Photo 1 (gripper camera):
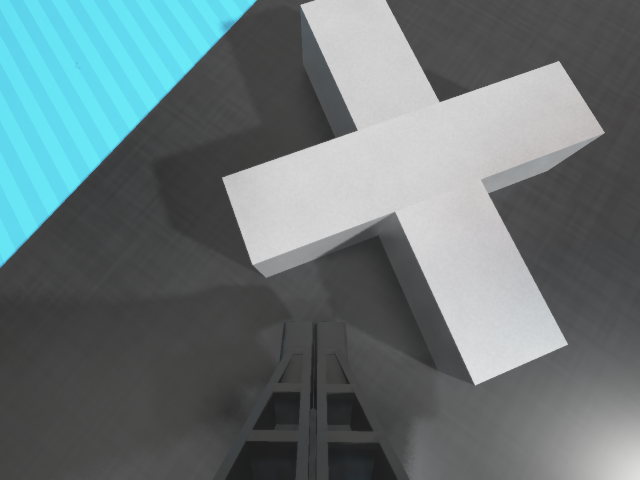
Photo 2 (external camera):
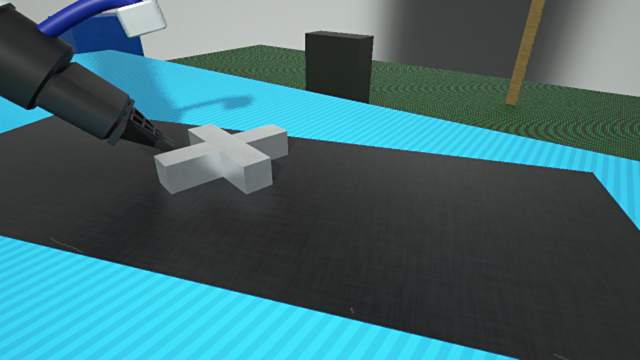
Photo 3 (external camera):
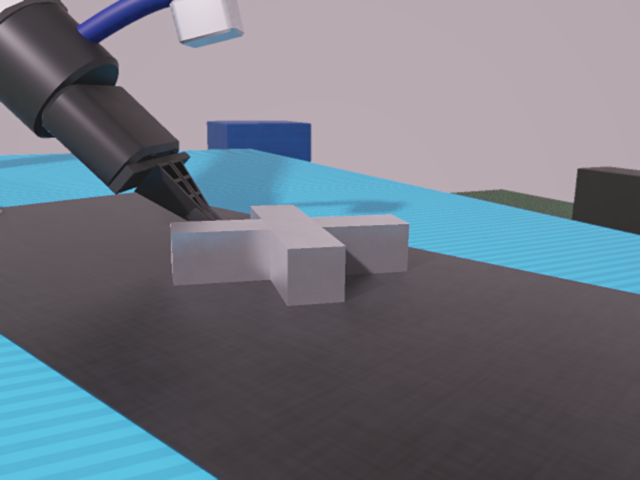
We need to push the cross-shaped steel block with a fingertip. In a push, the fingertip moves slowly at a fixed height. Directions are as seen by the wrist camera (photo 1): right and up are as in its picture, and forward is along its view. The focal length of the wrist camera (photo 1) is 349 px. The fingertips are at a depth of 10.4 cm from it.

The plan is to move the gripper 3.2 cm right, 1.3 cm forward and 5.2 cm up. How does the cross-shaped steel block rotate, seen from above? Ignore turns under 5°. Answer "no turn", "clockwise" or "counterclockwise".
no turn

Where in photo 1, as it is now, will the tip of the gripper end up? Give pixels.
(410, 167)

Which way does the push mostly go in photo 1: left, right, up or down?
up

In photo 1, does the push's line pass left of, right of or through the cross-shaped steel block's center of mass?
Through it
